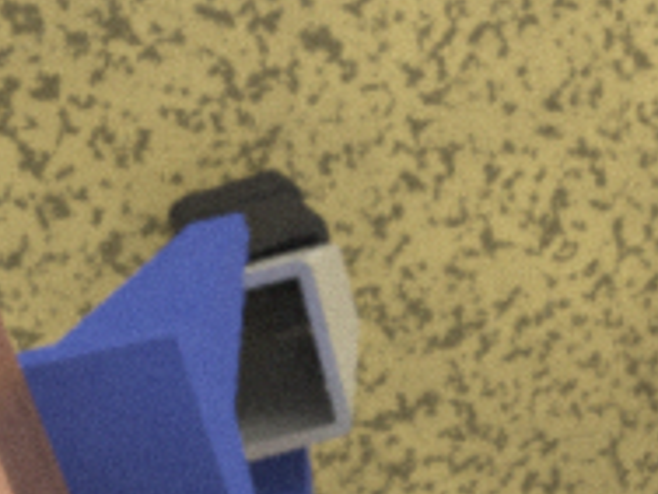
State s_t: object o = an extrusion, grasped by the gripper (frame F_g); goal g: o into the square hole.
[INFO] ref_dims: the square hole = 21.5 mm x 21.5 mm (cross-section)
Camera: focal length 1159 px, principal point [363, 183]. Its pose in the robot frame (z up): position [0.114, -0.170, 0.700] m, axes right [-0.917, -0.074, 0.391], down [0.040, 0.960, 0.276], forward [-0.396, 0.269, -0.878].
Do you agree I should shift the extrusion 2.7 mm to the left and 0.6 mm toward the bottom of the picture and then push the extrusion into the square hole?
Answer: Not yet. Swing the extrusion's back end 22° to the right and 20° toward the bottom of the picture, pivoting on its tip. Then make that move, and guide it straight in.
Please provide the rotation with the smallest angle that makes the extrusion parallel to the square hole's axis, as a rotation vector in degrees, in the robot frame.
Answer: [-18, -24, 0]
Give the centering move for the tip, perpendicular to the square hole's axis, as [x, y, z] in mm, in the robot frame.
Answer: [2.6, 0.8, 0.0]
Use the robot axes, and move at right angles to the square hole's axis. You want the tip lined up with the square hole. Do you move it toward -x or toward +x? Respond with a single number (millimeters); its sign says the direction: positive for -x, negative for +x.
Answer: -2.6
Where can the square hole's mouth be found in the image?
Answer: [282, 287]
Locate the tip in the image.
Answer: [306, 295]
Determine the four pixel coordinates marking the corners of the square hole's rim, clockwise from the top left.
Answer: [228, 260], [316, 230], [334, 311], [249, 343]
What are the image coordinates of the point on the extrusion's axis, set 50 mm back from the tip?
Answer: [292, 312]
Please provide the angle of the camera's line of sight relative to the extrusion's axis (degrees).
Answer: 5°
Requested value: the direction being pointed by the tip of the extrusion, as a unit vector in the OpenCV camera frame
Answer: [0.00, 0.04, 1.00]
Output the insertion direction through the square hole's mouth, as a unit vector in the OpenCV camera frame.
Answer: [-0.39, -0.28, 0.88]
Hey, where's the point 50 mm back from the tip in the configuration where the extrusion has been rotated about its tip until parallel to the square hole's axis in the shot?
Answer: [399, 392]
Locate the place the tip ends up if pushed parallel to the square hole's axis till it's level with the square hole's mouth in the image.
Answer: [293, 283]
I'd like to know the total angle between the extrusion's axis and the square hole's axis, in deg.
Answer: 30°
